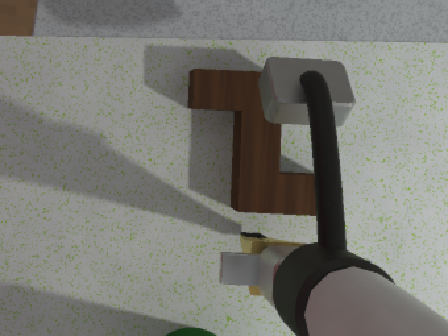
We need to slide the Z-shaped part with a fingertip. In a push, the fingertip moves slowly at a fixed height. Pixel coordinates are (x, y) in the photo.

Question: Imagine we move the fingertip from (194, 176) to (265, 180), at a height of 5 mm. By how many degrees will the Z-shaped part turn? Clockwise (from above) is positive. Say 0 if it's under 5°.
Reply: -28
